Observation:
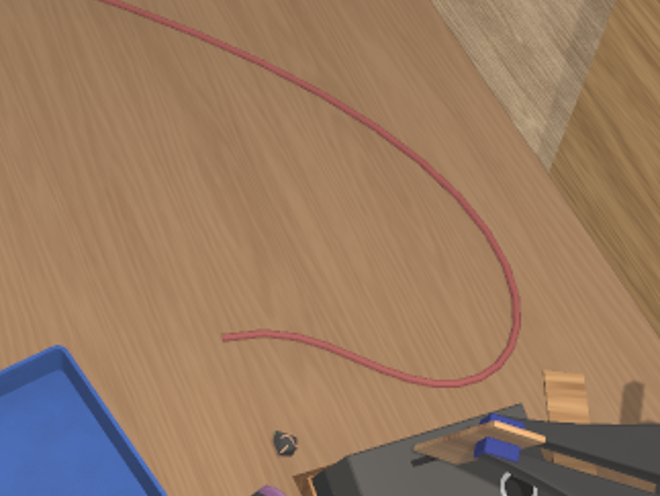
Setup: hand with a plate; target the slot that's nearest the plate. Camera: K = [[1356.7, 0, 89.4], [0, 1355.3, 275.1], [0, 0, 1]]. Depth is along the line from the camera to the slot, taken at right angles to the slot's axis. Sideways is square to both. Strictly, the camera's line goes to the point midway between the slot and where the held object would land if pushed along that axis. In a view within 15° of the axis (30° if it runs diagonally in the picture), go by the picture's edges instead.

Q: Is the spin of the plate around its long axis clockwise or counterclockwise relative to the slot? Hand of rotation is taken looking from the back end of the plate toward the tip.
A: clockwise
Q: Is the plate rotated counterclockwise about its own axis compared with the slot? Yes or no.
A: no
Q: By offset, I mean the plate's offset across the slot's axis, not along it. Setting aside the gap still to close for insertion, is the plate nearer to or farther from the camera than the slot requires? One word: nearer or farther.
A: nearer
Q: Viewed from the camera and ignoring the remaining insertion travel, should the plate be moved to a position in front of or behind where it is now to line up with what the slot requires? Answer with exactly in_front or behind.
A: behind
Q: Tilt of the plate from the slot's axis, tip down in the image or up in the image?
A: up
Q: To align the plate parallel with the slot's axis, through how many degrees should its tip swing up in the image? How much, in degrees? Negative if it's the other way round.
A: -5
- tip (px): [436, 454]
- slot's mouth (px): [433, 457]
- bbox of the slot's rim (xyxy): [411, 447, 456, 466]
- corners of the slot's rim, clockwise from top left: [411, 460], [453, 447], [456, 453], [413, 466]
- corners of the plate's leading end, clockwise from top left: [414, 445], [458, 459], [457, 464], [413, 450]
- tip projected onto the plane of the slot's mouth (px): [429, 458]
